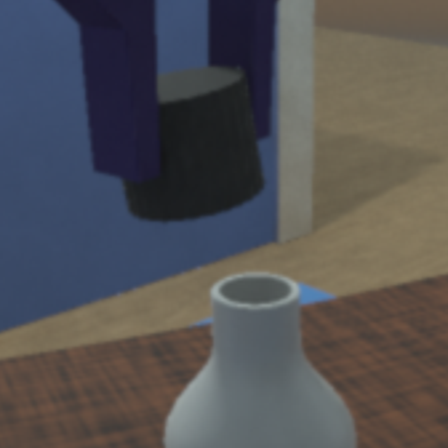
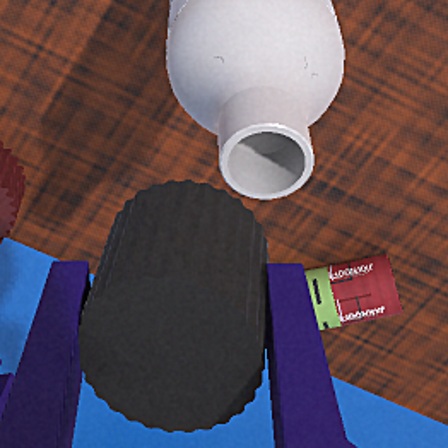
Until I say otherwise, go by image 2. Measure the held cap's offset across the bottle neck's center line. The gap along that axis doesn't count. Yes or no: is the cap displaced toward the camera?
Yes
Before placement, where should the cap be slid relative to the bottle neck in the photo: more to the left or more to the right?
It should be slid more to the right.
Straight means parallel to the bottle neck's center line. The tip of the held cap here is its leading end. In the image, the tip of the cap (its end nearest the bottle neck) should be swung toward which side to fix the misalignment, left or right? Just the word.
left
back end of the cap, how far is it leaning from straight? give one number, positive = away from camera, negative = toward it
-7.5°
